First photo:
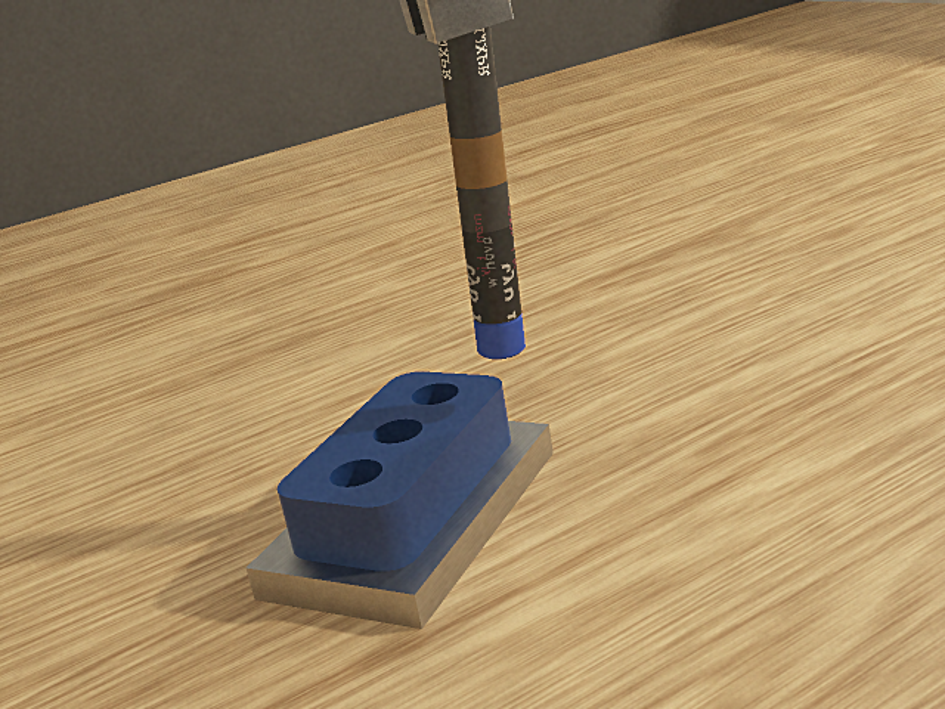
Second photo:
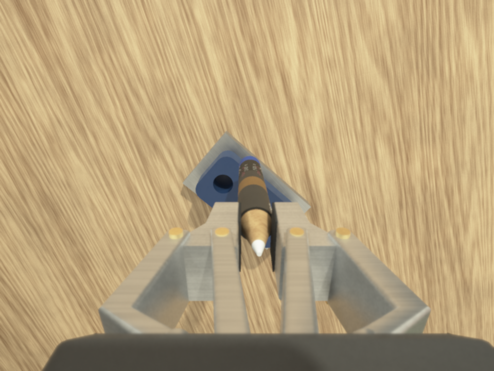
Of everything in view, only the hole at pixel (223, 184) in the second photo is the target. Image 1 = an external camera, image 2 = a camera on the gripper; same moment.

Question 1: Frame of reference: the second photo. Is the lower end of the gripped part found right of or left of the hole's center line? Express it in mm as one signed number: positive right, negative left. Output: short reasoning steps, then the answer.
Leading end at x=249, y=166, hole at x=223, y=184
Gap along the axis ≈ 19.4 mm
Pushed straight in, it lands at x=249, y=159
Its miss has a component of 23.8 px right
Scale that way ≈ 1.21 px/mm
Offset = 23.8 / 1.21 = 19.7 mm
Final answer: 19.7

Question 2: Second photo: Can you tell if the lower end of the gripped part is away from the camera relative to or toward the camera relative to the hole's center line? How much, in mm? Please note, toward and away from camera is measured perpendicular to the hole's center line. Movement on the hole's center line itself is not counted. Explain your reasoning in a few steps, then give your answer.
The second photo: leading end at x=249, y=166, hole at x=223, y=184
The first photo: leading end at x=501, y=350, hole at x=435, y=393
Let g be the gap along the axis, d the offset away from the second photo's camera, and s the offset to the right in the second photo
s ≈ 19.7 mm
In the second photo it looks -17.3 mm out along the axis: 0.33 g + 0.94 d - 0.11 s = -17.3
In the first photo it looks 9.9 mm out along the axis: 0.91 g - 0.03 d - 0.42 s = 9.9
Solving: g = 19.2 mm, d = -22.8 mm
Final answer: 22.8 mm toward

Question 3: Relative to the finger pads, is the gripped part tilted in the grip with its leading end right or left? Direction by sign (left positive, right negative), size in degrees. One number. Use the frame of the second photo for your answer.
1

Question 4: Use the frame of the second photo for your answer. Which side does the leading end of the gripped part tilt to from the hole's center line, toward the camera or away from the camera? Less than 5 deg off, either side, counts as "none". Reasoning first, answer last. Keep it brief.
If it were straight, the gripped part would be seen about 16° from end-on
It's seen about 14° from end-on
Its back end leans 16 - 14 = 2° toward the camera, so its leading end points away from the camera
Final answer: none
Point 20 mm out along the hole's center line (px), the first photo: x=425, y=342
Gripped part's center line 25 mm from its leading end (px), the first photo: x=493, y=279
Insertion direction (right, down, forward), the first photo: [0.16, 0.90, 0.40]
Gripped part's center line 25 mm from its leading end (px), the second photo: x=250, y=174
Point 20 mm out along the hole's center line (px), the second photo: x=221, y=192
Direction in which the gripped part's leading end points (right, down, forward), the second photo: [-0.01, -0.30, 0.95]
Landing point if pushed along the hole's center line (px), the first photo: x=509, y=402
